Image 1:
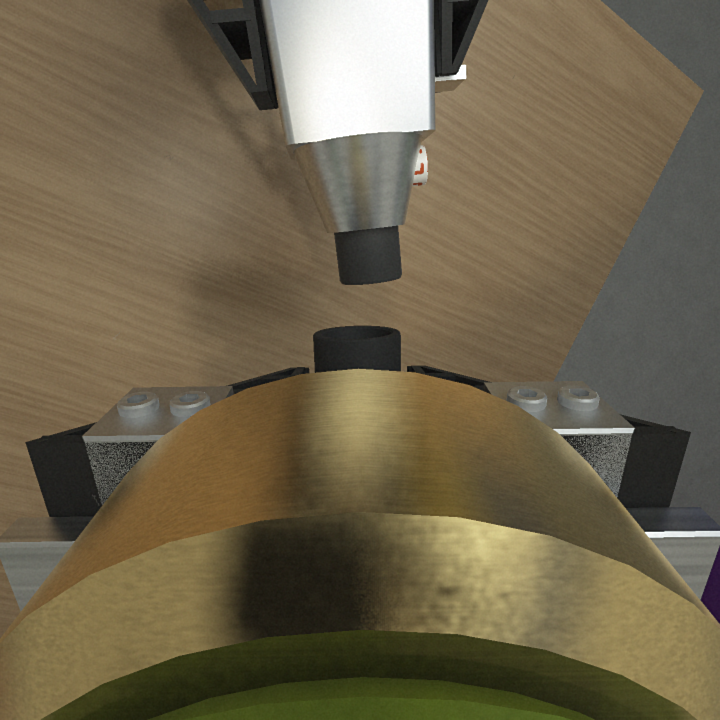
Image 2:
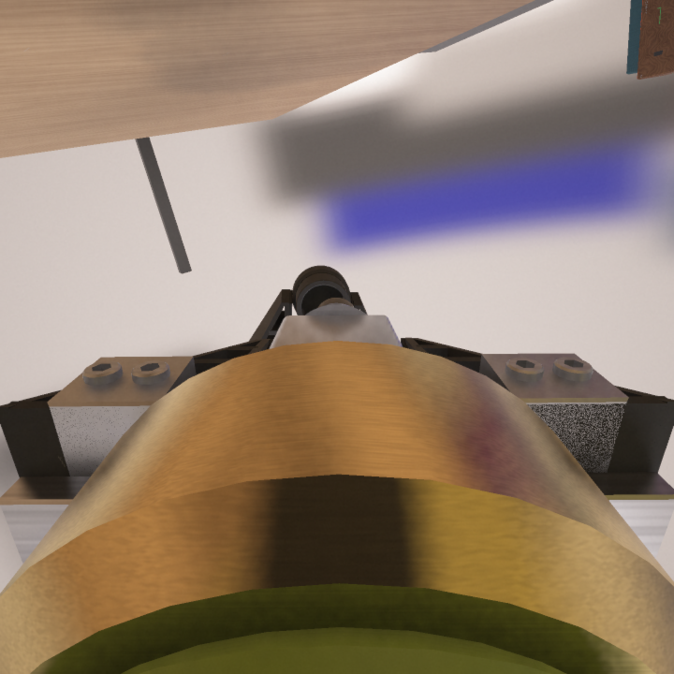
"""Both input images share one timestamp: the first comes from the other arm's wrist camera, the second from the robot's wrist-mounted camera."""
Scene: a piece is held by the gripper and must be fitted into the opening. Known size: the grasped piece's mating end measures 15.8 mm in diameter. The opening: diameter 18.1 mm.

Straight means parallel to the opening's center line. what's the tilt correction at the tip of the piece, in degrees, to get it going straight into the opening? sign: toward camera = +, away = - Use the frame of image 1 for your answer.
+3°

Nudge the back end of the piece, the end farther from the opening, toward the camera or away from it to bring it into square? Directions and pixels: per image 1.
Away from it

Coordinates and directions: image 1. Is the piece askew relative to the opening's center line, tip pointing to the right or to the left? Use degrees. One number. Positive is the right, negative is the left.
5

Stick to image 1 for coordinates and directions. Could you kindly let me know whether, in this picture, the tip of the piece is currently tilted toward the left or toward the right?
The tip is tilted toward the right.
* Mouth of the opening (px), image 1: x=356, y=332
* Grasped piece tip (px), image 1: x=371, y=280
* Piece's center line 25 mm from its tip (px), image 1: x=360, y=174
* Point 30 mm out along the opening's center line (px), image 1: x=353, y=211
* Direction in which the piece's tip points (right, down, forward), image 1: [0.11, 0.95, 0.28]
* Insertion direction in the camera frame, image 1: [0.02, 0.97, 0.23]
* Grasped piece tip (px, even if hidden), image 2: x=336, y=316
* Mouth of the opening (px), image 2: x=323, y=307
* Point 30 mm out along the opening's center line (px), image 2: x=329, y=330
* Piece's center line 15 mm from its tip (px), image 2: x=336, y=331
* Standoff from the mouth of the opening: 13.2 mm
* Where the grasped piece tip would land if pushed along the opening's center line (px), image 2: x=333, y=307
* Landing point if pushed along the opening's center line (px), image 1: x=372, y=331
